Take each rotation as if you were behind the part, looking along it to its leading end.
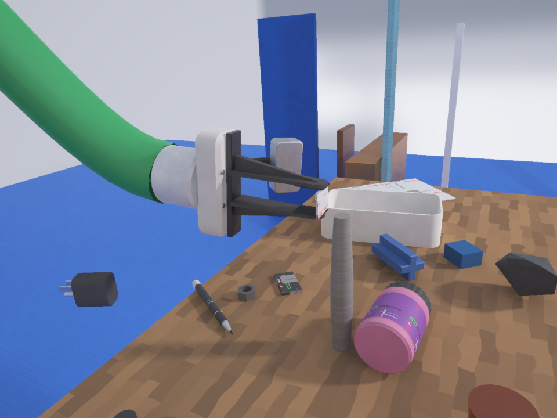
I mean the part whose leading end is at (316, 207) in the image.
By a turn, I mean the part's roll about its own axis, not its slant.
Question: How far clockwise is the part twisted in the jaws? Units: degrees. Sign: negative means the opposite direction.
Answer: 4.5
